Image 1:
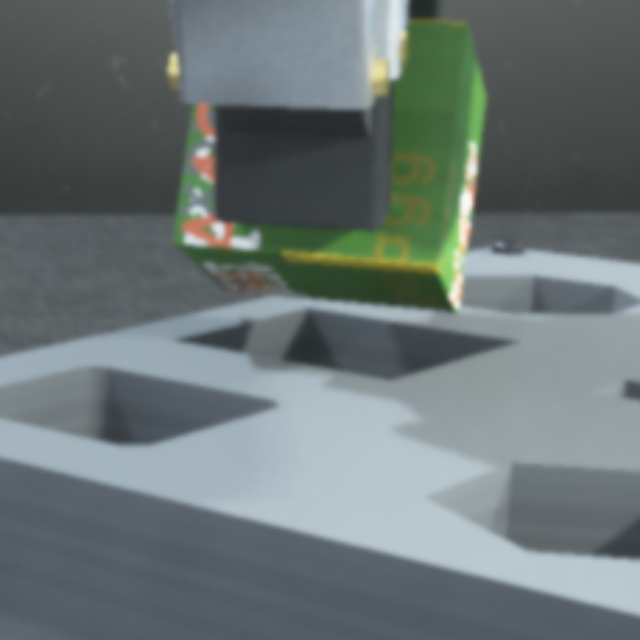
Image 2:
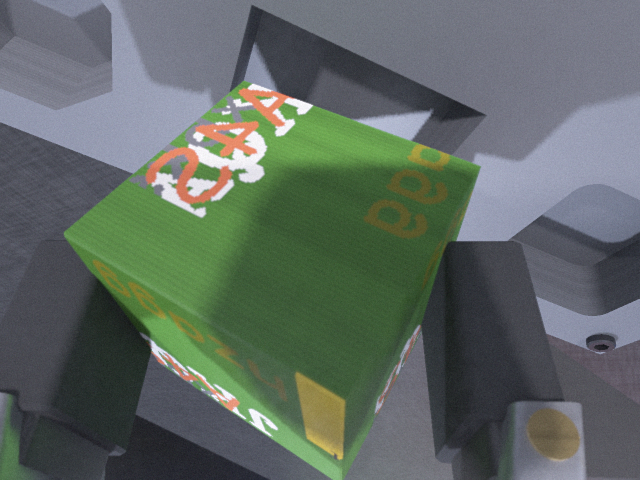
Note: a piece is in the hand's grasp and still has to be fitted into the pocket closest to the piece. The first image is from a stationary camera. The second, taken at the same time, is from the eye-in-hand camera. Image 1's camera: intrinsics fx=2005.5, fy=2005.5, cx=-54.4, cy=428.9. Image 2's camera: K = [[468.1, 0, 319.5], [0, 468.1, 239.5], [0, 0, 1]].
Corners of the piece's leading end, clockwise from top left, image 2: (245, 79), (482, 164), (433, 310), (272, 231)
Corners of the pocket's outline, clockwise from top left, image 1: (170, 340), (308, 307), (520, 341), (391, 380)
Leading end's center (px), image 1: (320, 280)
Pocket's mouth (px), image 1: (346, 341)
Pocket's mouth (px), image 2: (328, 148)
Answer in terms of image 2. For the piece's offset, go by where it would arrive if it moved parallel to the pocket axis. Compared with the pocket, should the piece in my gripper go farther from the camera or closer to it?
It should go closer to the camera.
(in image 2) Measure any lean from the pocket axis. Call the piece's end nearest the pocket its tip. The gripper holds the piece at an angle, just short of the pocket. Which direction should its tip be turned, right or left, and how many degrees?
Left, 20 degrees
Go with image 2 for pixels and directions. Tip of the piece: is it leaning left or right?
Right.
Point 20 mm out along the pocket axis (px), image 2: (302, 239)
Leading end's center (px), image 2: (349, 207)
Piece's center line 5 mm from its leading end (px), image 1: (325, 246)
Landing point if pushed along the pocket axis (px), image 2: (358, 165)
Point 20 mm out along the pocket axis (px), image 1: (354, 205)
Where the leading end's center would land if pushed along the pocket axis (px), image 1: (316, 346)
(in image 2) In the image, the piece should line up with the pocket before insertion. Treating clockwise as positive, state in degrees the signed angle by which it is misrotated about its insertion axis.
-23°
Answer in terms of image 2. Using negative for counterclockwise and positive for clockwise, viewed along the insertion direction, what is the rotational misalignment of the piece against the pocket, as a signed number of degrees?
-23°
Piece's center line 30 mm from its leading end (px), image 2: (237, 354)
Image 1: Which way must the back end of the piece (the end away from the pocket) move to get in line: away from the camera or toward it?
Toward it
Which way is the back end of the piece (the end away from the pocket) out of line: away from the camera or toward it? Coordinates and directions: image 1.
Away from the camera
